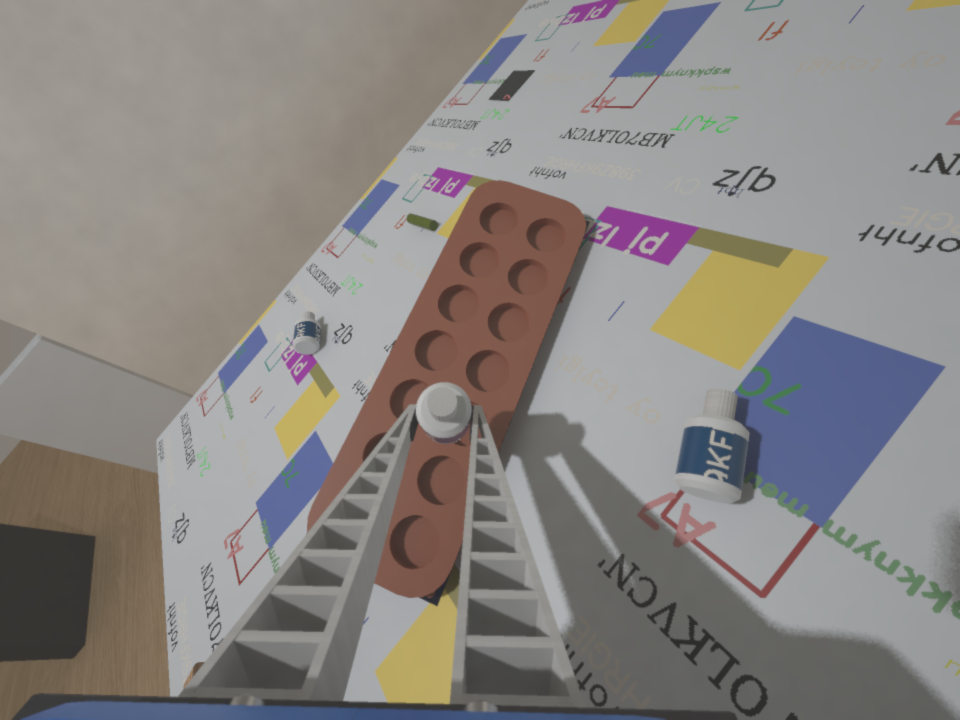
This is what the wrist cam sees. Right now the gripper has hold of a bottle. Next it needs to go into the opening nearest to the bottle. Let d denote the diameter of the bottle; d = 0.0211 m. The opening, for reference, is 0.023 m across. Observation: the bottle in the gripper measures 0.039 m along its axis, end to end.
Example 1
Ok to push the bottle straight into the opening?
No. Tilt the bottle's tail end 3° to the left, pivoting on its leading end. Move the bottle 7.0 mm to the right and 3.2 mm toward the top of the picture. Then push it straight in.
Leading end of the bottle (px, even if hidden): (446, 420)
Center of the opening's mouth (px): (465, 423)
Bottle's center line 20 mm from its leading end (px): (444, 411)
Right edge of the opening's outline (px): (488, 422)
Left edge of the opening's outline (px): (442, 423)
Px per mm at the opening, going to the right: 2.0
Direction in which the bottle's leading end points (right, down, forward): [-0.04, 0.30, 0.95]
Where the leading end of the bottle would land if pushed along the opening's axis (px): (451, 429)
